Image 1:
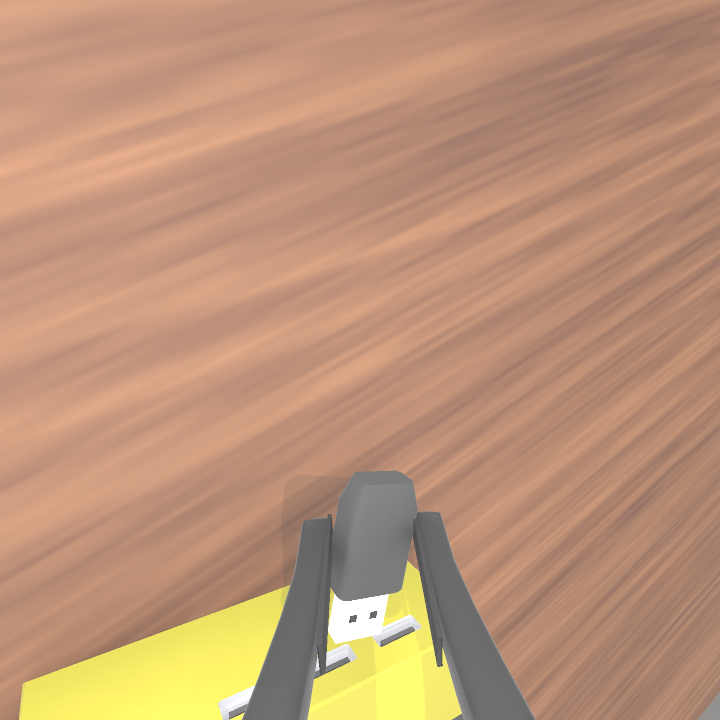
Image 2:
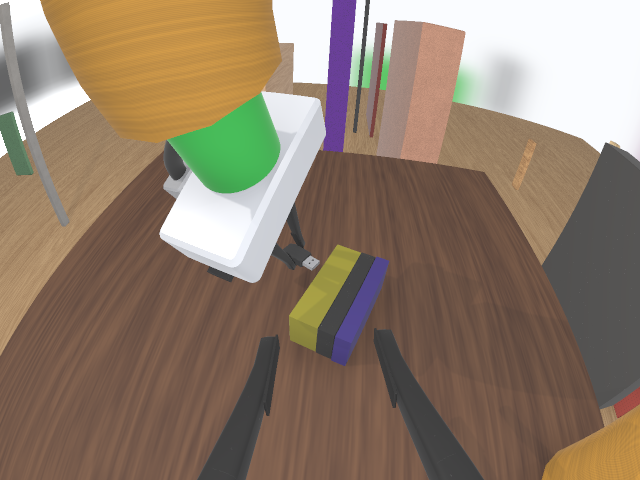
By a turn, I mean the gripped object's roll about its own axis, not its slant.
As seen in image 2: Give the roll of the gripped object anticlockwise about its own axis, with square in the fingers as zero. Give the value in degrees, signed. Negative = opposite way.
-28
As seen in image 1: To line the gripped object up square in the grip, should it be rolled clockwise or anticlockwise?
Clockwise
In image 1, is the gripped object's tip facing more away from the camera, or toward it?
Away
